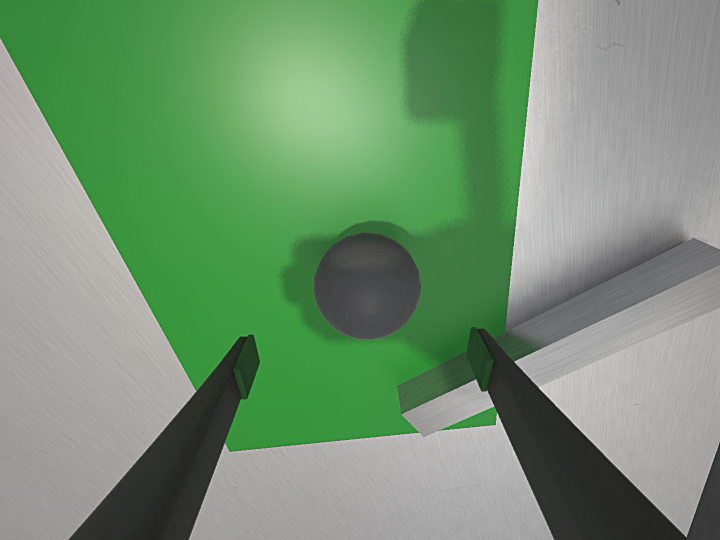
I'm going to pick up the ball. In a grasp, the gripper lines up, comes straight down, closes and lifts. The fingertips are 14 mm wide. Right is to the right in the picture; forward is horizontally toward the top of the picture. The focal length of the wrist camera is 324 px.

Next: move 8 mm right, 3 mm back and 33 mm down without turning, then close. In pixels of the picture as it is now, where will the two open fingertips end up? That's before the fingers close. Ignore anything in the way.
(294, 303) and (463, 298)

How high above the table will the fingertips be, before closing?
48 mm

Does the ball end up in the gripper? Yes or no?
No

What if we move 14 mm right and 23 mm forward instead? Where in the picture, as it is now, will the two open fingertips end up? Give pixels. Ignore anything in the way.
(287, 295) and (519, 288)

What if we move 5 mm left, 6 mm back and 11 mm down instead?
(253, 340) and (445, 334)

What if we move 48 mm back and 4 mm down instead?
(275, 422) and (448, 417)

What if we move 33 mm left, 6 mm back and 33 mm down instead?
(206, 309) and (374, 304)

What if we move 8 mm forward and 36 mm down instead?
(275, 280) and (446, 275)

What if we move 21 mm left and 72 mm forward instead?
(135, 142) and (432, 133)
